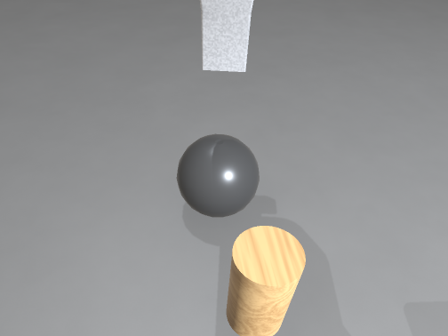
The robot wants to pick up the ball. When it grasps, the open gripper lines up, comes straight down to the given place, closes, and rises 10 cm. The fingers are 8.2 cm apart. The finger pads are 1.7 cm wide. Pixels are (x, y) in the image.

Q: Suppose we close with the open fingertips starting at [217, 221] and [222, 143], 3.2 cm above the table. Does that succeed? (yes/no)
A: yes
